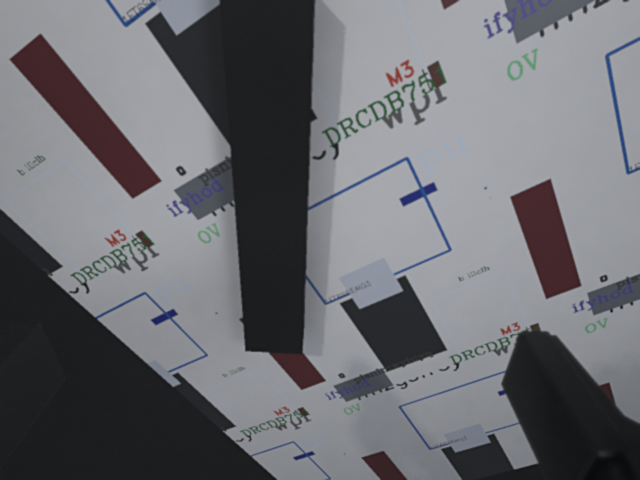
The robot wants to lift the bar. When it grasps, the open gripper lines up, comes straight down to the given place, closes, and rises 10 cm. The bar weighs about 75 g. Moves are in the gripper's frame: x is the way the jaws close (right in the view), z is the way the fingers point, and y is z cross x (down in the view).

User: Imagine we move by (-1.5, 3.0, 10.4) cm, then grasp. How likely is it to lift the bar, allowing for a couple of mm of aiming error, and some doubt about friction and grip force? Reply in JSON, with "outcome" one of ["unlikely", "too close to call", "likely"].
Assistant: {"outcome": "likely"}
